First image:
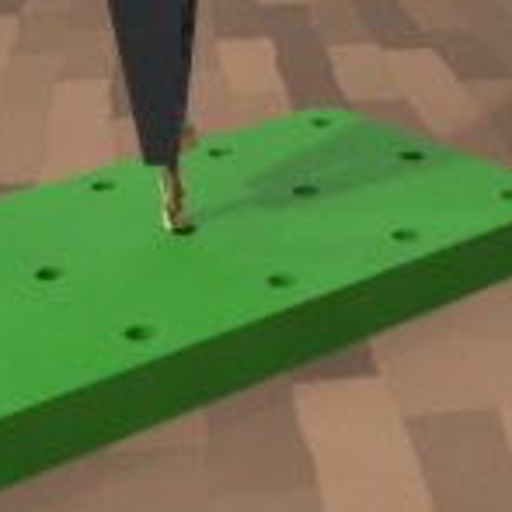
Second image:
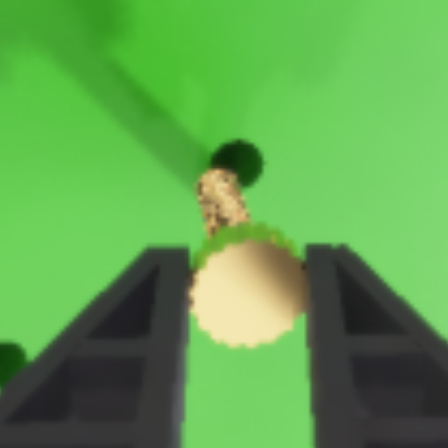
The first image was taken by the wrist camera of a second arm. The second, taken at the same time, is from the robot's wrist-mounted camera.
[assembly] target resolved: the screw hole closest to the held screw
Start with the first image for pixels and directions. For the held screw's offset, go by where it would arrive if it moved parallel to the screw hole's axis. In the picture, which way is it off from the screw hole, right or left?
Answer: left
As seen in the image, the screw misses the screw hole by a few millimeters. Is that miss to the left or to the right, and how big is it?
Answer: To the left, 1.8 mm
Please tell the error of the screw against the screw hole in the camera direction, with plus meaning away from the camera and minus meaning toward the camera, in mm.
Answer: +2.1 mm
